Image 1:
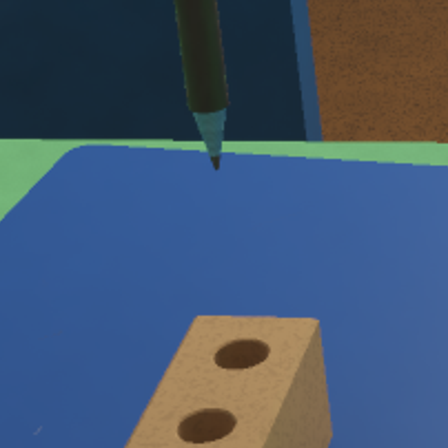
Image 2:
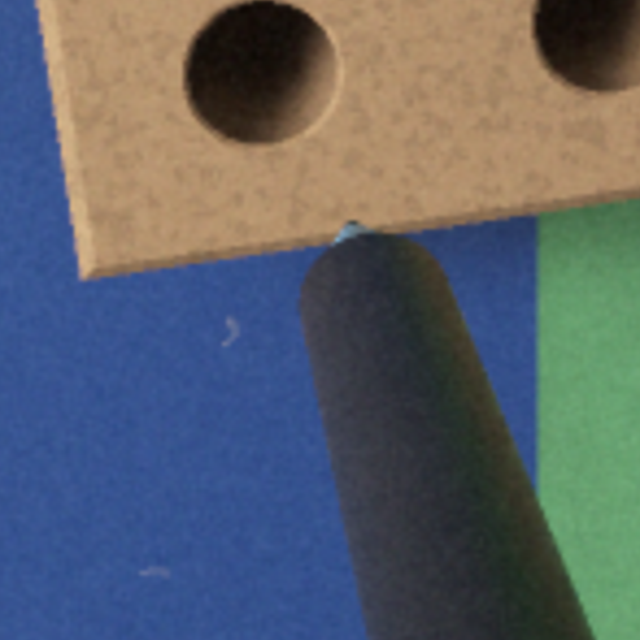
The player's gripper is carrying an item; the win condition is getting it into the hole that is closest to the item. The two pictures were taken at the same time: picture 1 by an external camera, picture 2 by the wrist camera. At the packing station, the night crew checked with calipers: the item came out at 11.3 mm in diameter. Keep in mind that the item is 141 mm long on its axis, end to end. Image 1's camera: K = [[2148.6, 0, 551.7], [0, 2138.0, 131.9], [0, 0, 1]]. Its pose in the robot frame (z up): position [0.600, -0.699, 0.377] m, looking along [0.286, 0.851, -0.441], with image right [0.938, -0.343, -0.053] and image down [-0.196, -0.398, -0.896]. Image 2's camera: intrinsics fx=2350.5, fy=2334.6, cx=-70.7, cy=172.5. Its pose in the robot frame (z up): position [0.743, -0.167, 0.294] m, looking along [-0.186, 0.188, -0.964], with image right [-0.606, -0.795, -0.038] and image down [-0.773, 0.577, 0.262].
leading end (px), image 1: (216, 169)
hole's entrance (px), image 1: (240, 353)
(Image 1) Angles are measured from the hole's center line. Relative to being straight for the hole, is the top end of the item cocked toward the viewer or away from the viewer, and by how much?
Away from the viewer, 2.6°
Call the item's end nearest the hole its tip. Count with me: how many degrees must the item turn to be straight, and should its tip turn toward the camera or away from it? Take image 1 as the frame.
2.6 degrees, away from the camera.
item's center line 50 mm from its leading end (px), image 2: (423, 461)
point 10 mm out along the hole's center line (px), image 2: (272, 95)
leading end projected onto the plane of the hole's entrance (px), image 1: (242, 356)
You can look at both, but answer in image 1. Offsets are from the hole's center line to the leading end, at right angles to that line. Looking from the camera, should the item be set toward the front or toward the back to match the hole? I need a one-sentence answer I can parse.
It should be set toward the back.
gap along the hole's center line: 62 mm
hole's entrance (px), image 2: (263, 74)
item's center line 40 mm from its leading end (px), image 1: (200, 37)
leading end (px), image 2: (351, 226)
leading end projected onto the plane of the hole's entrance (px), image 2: (274, 64)
